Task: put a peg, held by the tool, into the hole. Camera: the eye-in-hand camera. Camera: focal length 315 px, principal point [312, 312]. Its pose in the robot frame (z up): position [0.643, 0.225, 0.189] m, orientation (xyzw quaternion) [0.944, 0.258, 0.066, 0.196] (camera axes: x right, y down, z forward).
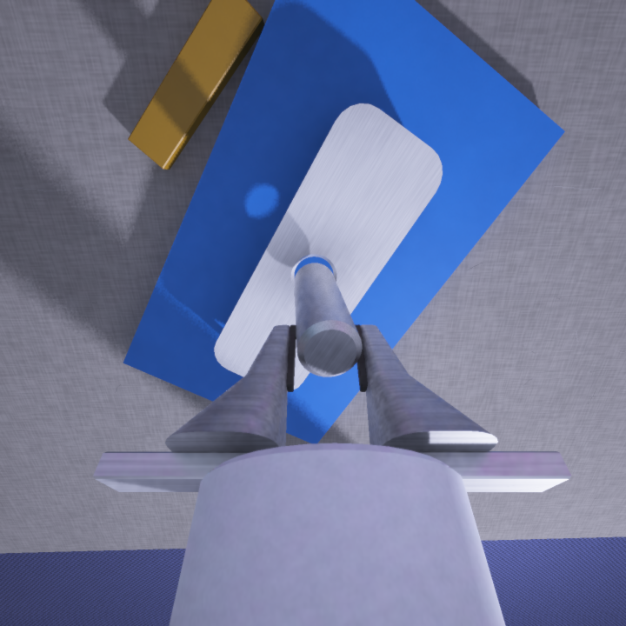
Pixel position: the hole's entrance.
[313, 276]
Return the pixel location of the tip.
[314, 281]
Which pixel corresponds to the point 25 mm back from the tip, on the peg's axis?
[318, 300]
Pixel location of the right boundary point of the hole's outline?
[333, 275]
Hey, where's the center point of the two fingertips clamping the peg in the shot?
[325, 327]
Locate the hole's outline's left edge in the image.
[294, 278]
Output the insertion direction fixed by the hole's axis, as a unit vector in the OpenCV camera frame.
[-0.02, -0.40, 0.91]
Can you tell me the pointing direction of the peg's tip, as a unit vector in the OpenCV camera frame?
[-0.07, -0.40, 0.91]
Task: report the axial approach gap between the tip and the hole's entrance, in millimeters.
7
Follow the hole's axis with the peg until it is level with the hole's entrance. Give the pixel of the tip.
[313, 276]
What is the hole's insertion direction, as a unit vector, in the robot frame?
[0.00, 0.00, -1.00]
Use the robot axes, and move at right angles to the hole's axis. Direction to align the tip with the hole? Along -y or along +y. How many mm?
0 mm
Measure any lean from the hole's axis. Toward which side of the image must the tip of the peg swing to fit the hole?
Right
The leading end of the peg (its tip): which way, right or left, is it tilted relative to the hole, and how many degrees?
Left, 3°
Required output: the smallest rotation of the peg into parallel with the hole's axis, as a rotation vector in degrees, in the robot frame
[1, -2, 0]
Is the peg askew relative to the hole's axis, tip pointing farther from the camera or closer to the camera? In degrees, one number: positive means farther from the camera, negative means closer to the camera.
0
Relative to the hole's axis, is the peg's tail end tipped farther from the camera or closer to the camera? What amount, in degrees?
0°
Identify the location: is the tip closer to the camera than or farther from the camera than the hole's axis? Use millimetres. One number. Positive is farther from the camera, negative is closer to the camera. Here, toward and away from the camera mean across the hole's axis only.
0
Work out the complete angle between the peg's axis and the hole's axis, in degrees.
3
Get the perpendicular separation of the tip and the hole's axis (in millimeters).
0
